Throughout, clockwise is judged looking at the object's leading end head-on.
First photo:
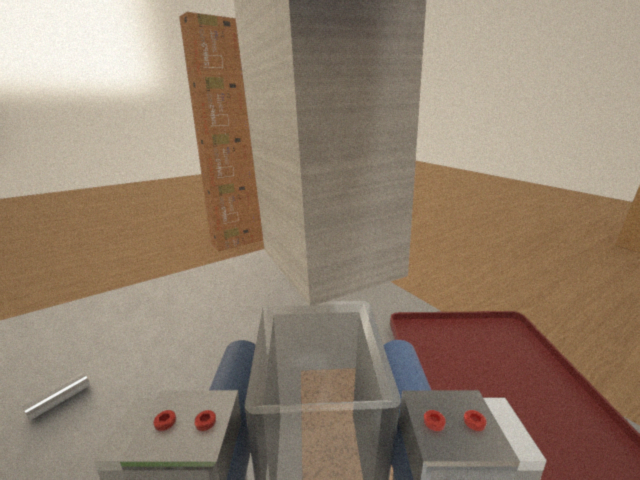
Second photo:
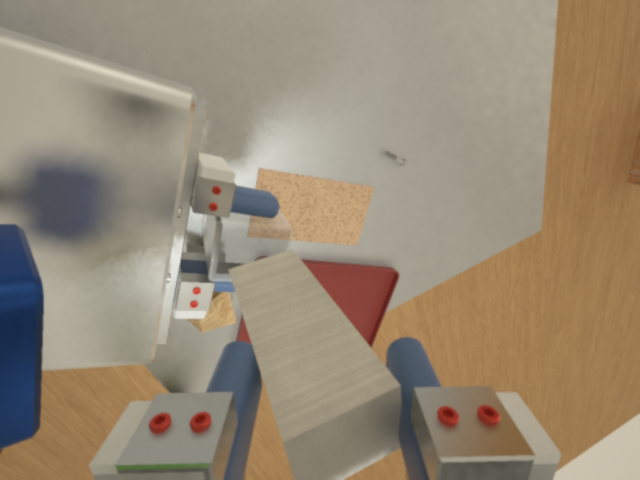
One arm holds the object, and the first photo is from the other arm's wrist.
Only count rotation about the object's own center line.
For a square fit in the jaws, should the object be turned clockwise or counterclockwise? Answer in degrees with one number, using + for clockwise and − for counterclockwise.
-8

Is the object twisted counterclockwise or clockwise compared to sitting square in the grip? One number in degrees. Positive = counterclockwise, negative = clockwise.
-8
